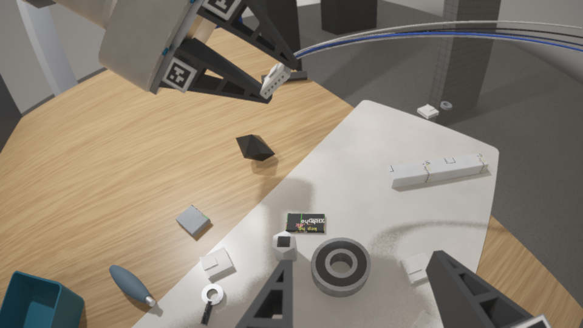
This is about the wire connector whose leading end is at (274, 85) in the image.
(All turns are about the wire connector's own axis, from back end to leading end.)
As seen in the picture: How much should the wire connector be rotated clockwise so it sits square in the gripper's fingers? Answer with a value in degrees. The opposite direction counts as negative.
-6.9
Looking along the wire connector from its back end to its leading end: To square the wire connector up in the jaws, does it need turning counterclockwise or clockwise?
Clockwise
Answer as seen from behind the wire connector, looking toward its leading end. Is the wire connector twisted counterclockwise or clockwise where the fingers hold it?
Counterclockwise
